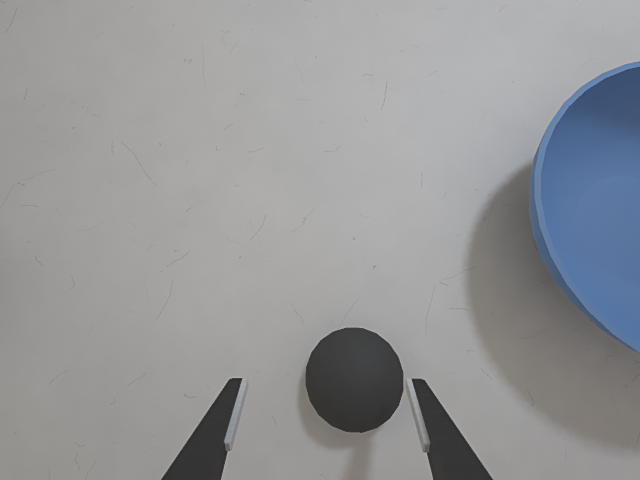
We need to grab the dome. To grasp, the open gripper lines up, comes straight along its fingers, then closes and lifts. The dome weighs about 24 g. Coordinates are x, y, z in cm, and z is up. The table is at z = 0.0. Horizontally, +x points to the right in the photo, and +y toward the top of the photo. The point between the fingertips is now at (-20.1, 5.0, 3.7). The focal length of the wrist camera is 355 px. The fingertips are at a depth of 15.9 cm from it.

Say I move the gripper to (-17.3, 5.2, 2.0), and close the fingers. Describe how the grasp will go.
It slips out of the fingers as they lift.

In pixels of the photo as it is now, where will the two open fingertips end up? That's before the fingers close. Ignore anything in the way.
(312, 369) and (454, 370)

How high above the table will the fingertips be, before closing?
2.0 cm
